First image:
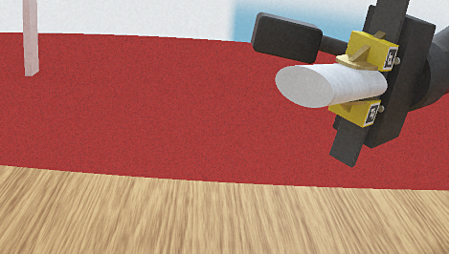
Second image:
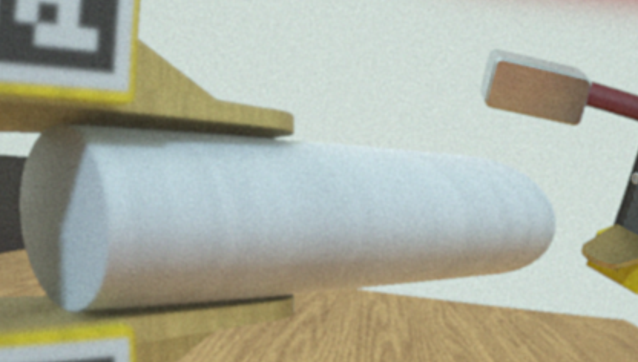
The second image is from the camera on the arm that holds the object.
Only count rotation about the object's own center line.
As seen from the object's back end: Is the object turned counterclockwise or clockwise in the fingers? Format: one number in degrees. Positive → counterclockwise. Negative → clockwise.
-6.7

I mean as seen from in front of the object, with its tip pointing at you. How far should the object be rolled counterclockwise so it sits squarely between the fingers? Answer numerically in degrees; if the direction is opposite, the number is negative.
-6.7

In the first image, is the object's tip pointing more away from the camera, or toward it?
toward

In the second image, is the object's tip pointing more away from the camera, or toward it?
away

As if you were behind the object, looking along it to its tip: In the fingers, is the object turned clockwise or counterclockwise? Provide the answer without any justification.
clockwise

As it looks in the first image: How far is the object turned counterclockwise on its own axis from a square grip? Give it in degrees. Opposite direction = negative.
6.7
